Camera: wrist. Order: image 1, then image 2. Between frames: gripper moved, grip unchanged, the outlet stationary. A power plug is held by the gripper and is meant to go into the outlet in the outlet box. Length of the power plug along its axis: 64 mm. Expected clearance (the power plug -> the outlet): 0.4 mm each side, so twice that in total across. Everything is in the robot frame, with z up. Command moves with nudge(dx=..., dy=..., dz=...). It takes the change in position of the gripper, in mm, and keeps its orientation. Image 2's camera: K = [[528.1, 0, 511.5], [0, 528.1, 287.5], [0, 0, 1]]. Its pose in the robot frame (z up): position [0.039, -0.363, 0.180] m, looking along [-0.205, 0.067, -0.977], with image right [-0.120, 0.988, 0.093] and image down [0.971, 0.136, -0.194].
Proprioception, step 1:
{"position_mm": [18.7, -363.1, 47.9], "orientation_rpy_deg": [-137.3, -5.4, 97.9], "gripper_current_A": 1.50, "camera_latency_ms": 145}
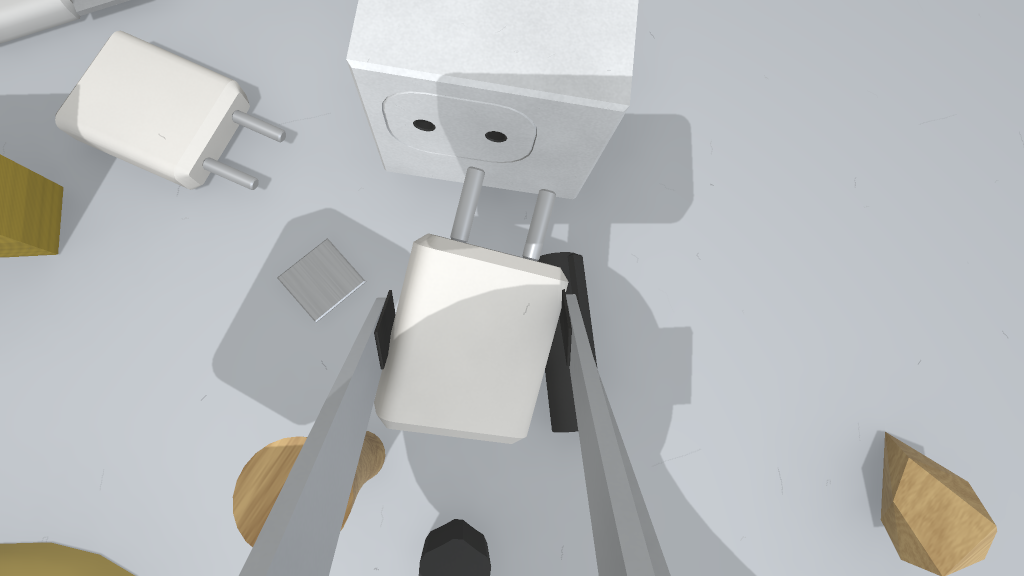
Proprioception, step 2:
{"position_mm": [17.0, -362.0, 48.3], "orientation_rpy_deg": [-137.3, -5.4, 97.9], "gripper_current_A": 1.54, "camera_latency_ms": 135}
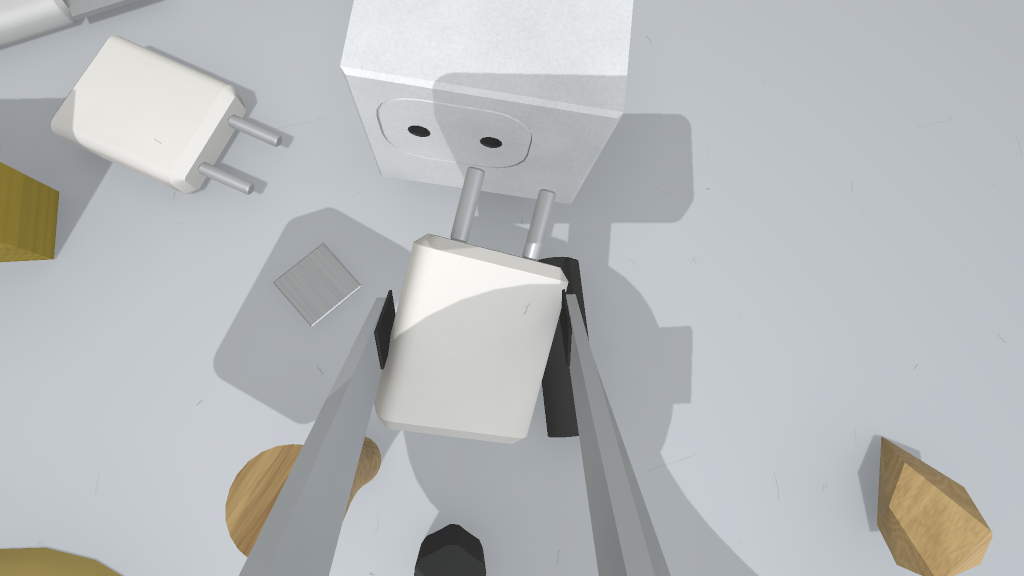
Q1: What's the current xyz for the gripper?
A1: [17.0, -362.0, 48.3]
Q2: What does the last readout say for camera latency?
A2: 135 ms
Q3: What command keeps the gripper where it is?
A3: nudge(dx=0.0, dy=0.0, dz=0.0)
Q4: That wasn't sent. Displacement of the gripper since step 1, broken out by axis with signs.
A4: [-1.7, 1.1, 0.4]
